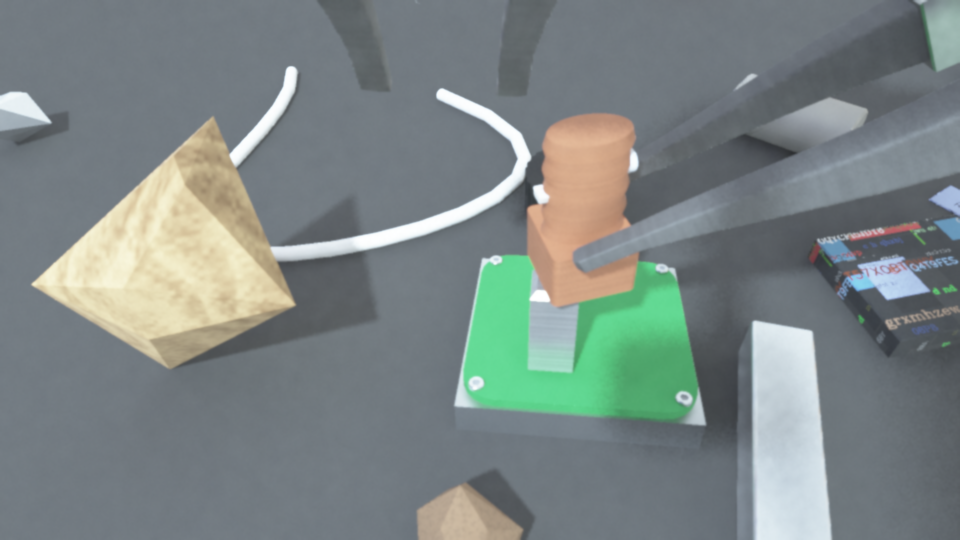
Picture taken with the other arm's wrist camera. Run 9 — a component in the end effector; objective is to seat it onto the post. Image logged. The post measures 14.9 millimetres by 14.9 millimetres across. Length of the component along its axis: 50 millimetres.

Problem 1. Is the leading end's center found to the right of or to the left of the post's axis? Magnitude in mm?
7.0 mm right
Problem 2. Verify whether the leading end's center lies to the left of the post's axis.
No
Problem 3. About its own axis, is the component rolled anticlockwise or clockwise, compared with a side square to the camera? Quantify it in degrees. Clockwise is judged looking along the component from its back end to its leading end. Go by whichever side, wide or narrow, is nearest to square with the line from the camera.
24° anticlockwise
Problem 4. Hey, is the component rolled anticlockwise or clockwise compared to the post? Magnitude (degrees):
21° anticlockwise
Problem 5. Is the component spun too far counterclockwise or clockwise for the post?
Counterclockwise
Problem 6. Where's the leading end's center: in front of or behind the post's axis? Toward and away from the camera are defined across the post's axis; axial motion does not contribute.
Behind
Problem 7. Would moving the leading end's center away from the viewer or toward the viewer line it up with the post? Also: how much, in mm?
3.5 mm toward
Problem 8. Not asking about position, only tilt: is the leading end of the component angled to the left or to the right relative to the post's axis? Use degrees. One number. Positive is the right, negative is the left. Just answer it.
0
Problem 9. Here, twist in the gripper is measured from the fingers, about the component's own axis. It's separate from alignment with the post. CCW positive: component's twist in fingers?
+19°
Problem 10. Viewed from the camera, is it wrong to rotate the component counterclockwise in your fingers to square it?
Yes
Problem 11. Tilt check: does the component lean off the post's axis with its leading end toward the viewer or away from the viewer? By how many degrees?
5° away
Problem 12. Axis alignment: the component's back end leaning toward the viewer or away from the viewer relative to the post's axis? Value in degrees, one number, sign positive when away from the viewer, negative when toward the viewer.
-5
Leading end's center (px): (578, 270)
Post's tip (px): (555, 280)
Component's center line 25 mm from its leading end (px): (583, 207)
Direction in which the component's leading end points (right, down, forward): [0.05, 0.72, 0.69]
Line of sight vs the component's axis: 47°
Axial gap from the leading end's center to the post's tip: 2.3 mm
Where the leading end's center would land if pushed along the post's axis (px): (578, 275)
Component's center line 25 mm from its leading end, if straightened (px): (584, 202)
